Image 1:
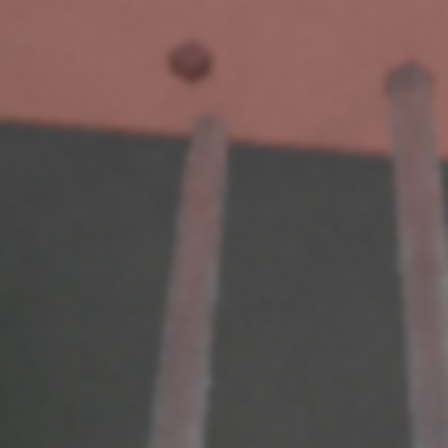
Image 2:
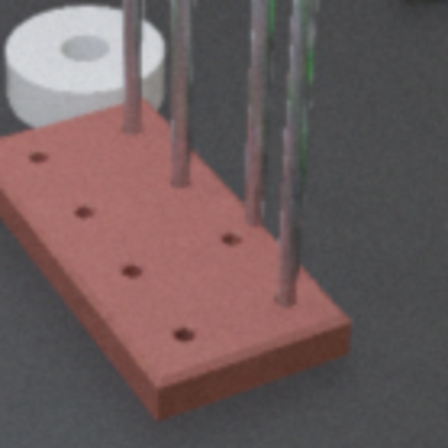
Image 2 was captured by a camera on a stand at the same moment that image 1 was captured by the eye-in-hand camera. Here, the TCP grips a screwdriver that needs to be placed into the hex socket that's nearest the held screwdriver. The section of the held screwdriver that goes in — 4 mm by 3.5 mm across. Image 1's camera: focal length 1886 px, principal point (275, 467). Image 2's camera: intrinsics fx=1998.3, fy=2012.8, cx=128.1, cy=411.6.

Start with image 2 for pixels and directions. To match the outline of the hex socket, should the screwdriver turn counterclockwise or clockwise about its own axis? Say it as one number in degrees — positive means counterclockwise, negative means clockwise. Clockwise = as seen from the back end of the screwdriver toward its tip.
6

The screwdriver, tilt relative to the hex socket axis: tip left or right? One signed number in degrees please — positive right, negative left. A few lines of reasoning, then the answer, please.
Tip at (254, 221)
30 mm back along its center line: (260, 94)
If it were straight, that would be at (260, 94)
The difference has a component of 0.0 px right
At about 5.28 px/mm, that's 0.0 / 5.28 = 0.0 mm
Its back end leans asin(0.0 / 30) = 0° that way
Answer: 0

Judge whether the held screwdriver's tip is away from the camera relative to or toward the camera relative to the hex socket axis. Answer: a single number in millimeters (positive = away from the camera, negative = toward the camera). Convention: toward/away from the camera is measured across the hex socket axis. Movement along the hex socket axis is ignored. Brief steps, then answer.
Image 2: tip at (254, 221), hex socket at (231, 238)
Image 1: tip at (210, 129), hex socket at (190, 66)
Let g be the gap along the axis, d the offset away from image 2's camera, and s the offset to the right in image 2
s ≈ 4.3 mm
In image 2 it looks 3.3 mm out along the axis: 0.8 g + 0.61 d = 3.3
In image 1 it looks 2.8 mm across the axis (right is positive): 0.89 d - 0.46 s = 2.8
Solving: g = 0.0 mm, d = 5.4 mm
Answer: 5.4

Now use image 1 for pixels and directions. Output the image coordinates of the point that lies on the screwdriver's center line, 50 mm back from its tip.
(179, 411)

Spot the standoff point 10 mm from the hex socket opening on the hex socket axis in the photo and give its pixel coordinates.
(184, 110)

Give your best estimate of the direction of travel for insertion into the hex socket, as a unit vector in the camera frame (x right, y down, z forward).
[0.02, -0.58, 0.81]

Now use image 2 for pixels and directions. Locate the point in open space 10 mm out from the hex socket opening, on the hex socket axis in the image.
(233, 196)

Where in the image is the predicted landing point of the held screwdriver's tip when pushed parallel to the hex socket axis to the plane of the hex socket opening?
(254, 222)

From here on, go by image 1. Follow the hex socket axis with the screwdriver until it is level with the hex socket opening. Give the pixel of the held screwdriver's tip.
(210, 128)
